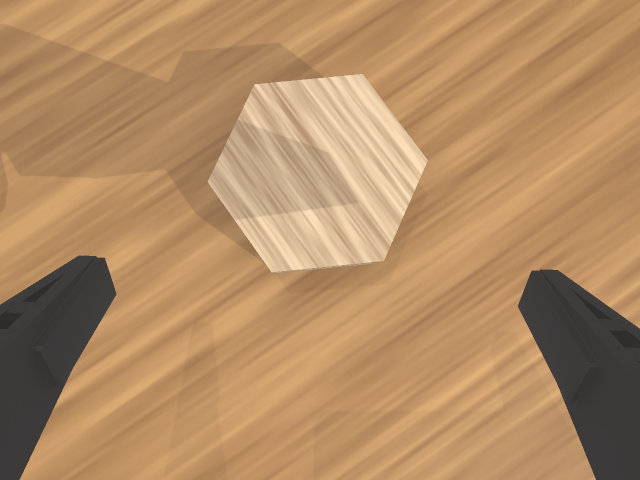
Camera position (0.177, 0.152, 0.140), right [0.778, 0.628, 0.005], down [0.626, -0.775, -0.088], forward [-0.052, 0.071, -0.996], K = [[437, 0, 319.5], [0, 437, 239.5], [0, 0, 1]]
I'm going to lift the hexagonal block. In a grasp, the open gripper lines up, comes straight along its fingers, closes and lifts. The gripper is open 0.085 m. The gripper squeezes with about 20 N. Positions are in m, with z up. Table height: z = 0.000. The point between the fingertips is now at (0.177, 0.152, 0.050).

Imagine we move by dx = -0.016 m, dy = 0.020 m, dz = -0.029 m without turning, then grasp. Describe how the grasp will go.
It slips out of the fingers as they lift.
